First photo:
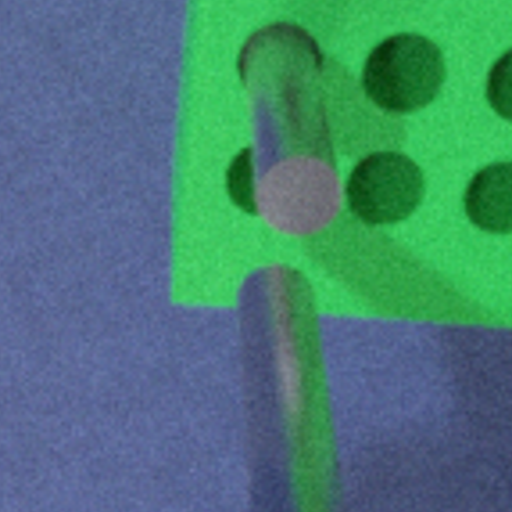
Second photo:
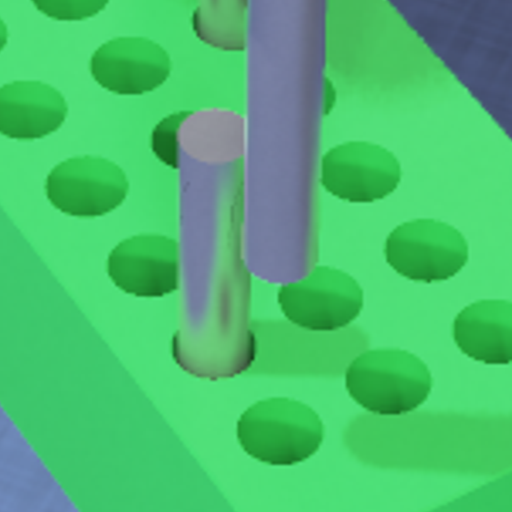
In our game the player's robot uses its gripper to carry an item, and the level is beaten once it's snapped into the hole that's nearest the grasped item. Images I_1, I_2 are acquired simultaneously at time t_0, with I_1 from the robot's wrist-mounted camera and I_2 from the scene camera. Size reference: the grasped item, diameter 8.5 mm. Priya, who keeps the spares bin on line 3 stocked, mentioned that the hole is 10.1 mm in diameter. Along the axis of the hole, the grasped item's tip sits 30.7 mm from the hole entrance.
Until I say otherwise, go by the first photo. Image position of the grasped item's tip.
(275, 299)
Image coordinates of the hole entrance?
(265, 179)
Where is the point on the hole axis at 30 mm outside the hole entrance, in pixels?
(278, 297)
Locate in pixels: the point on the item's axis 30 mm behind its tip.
(292, 460)
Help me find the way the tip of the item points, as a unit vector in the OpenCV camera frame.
[0.00, -0.54, 0.84]
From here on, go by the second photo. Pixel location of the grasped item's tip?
(280, 255)
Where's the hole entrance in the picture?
(280, 431)
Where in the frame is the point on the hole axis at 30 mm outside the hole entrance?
(284, 258)
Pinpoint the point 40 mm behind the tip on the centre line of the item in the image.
(286, 5)
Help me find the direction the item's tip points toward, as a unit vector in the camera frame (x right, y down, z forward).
[0.00, 0.75, 0.67]
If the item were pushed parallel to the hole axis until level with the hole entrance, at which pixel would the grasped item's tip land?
(276, 431)
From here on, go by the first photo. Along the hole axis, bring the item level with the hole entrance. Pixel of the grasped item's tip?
(262, 178)
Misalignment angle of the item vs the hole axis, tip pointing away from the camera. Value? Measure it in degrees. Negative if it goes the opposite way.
0
